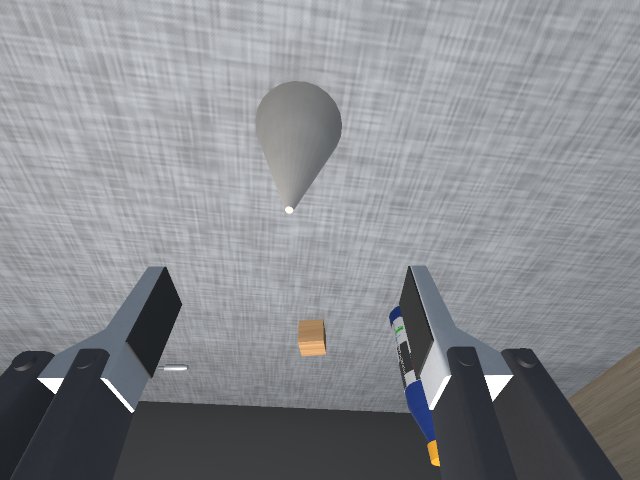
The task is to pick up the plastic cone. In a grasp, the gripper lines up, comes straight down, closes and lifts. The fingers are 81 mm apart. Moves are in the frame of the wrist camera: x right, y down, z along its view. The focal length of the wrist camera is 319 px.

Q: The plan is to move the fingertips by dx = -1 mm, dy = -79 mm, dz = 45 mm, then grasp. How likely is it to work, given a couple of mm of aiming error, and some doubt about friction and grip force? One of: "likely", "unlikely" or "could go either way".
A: unlikely

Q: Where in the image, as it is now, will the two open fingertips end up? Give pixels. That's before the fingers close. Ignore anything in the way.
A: (213, 114) and (377, 114)
